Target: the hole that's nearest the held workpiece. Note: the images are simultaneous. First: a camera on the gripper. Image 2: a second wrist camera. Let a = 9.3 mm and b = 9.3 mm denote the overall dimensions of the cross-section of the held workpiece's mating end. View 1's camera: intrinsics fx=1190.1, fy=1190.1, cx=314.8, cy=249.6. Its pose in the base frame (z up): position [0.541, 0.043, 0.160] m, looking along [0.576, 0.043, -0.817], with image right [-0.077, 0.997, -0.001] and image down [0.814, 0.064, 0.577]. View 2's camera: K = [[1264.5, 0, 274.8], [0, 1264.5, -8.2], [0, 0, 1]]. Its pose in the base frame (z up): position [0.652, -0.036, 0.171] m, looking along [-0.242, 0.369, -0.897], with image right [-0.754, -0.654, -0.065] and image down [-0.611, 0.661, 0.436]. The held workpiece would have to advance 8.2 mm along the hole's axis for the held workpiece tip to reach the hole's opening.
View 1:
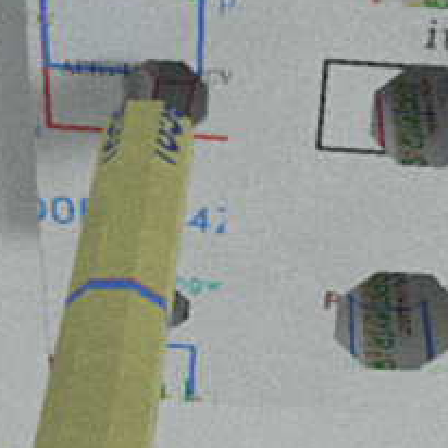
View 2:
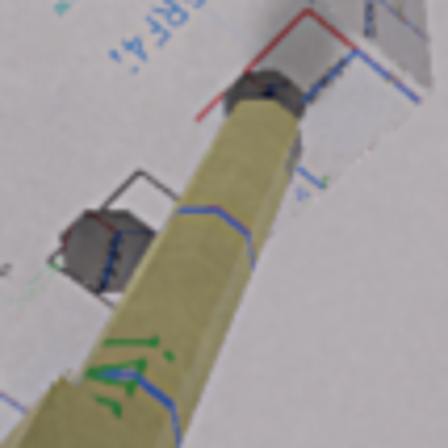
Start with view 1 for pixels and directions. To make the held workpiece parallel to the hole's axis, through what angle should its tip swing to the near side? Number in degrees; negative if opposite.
-10
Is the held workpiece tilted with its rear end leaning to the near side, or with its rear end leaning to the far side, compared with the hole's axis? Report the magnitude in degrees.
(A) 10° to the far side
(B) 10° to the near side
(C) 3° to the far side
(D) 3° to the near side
A
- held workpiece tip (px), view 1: [150, 134]
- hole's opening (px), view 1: [165, 99]
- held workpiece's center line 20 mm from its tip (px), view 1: [126, 267]
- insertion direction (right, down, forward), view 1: [0.00, -0.58, 0.82]
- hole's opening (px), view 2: [263, 105]
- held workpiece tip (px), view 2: [262, 137]
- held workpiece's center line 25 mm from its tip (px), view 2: [208, 245]
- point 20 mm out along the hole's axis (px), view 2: [249, 201]
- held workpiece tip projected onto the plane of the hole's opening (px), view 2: [267, 101]
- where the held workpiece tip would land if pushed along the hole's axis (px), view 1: [158, 98]
